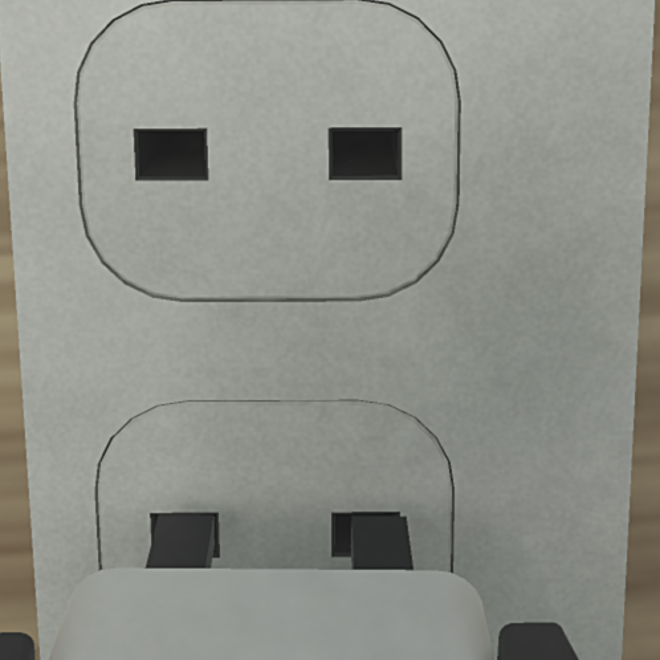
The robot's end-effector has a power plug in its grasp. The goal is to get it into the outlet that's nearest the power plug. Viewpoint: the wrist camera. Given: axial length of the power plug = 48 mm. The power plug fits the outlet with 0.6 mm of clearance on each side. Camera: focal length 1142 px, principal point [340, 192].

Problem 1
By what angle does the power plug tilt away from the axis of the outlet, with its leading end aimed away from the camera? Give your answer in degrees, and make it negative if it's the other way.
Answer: -3.6

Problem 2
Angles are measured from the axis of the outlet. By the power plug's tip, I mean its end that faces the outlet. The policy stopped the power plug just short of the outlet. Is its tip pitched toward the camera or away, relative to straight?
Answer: Its tip is pitched toward the camera.

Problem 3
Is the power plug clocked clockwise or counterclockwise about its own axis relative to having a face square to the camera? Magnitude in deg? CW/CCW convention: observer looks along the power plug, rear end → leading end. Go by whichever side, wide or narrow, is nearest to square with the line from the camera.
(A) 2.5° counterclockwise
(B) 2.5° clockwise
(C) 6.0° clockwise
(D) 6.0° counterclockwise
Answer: A

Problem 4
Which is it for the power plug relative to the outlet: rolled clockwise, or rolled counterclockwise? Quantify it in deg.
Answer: 1.5° clockwise

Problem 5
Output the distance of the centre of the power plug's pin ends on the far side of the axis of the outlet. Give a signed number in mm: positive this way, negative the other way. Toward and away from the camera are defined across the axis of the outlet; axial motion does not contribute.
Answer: -4.7

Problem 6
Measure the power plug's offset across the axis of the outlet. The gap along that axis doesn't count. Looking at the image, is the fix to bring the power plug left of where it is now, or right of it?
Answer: The fix is to bring it left.

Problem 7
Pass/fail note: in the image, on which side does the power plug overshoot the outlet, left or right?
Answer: Right
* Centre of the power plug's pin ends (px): [282, 528]
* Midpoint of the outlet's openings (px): [275, 535]
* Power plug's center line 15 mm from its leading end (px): [278, 609]
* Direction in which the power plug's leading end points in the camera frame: [-0.02, -0.27, 0.96]
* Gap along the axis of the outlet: 6.8 mm
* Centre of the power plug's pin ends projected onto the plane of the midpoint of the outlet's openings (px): [285, 500]
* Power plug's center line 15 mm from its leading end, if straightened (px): [275, 600]
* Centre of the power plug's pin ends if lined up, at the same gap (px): [271, 564]
